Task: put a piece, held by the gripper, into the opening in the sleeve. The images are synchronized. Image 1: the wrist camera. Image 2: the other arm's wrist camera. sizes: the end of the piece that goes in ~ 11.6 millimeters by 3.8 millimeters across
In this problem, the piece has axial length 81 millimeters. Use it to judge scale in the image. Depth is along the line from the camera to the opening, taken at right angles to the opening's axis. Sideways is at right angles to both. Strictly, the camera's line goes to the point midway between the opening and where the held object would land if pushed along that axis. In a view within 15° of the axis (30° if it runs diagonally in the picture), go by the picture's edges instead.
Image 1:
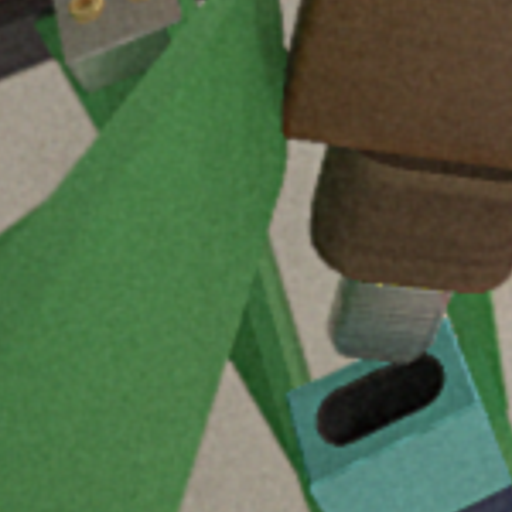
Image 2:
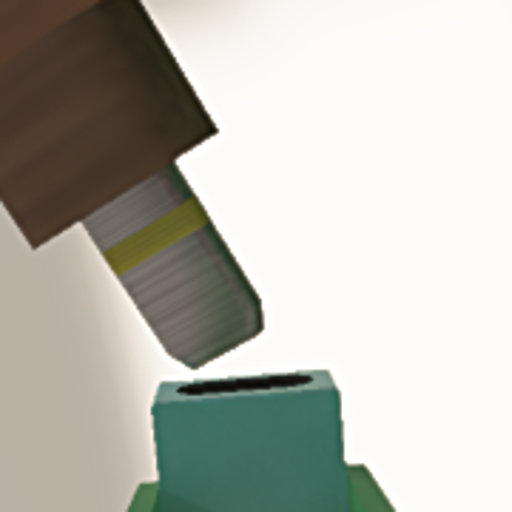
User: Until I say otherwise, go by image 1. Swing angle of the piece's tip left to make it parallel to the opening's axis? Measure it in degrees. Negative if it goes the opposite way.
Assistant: -27
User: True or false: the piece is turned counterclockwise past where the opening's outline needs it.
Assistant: False
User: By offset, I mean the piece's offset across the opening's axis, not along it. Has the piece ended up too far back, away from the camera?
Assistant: Yes
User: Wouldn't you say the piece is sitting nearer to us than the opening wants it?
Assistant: No
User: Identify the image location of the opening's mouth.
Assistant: [380, 398]
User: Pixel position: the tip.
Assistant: [375, 348]
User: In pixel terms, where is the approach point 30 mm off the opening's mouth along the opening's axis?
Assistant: [303, 245]
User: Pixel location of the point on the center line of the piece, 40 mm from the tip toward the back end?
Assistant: [468, 63]
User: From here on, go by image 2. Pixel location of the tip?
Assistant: [228, 350]
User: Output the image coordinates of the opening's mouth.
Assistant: [245, 384]
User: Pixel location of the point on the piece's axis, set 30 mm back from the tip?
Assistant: [59, 85]
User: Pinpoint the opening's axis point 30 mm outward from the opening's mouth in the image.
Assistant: [219, 86]
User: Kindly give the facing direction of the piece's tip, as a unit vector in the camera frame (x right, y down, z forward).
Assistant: [0.52, 0.83, 0.21]
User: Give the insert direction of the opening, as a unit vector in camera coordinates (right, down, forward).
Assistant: [0.08, 0.98, 0.20]
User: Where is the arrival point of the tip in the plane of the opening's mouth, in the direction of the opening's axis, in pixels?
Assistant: [232, 391]
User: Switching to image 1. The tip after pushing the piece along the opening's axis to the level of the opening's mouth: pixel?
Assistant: [384, 368]
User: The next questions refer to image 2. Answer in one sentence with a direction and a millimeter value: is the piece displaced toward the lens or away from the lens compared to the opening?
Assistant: It is displaced 2.9 mm toward the lens.
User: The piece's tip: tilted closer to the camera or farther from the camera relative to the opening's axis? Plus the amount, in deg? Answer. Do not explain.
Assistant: farther, 1°
